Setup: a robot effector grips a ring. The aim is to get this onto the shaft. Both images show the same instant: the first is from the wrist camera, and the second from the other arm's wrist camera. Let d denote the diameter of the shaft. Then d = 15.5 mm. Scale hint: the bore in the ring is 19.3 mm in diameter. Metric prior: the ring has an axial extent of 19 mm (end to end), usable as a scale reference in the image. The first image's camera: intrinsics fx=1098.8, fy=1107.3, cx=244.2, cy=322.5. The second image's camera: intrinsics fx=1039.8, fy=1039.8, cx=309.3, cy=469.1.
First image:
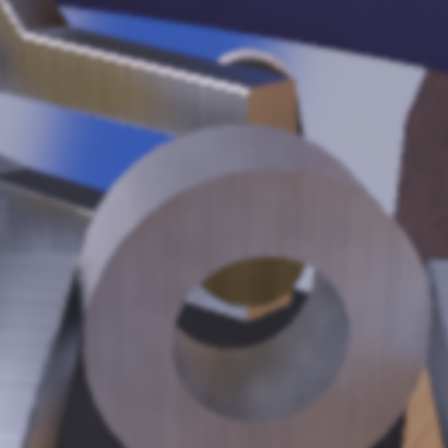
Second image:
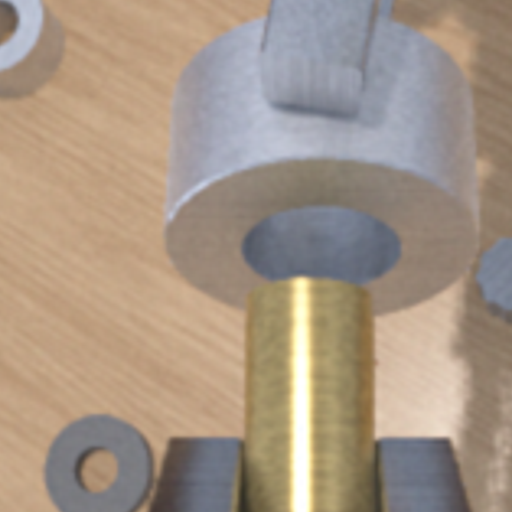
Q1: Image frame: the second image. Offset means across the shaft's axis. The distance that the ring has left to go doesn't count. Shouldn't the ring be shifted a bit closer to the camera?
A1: No
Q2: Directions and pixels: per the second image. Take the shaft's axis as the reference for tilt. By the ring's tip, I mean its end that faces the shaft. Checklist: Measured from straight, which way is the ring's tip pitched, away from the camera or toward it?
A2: The tip is pitched 9° toward the camera.
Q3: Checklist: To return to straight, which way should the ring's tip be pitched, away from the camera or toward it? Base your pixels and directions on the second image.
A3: The tip should be pitched 9° away from the camera.
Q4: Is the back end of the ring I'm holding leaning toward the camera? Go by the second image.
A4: No.
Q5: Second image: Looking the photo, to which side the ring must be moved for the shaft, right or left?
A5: Left
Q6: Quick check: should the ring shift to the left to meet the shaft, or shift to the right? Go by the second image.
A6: It should shift to the left.
